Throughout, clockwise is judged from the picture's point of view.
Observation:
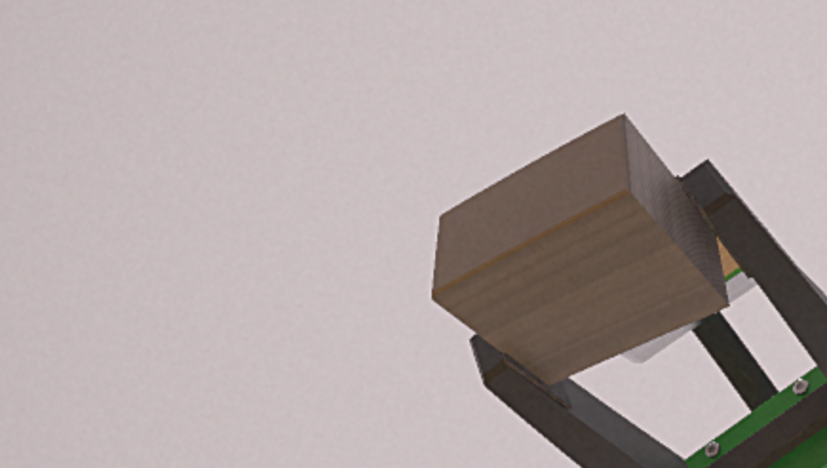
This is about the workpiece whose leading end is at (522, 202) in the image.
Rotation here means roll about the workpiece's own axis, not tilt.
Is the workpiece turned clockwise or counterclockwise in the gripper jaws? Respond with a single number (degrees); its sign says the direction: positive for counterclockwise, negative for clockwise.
-17.4
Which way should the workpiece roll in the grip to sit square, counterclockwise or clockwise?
counterclockwise
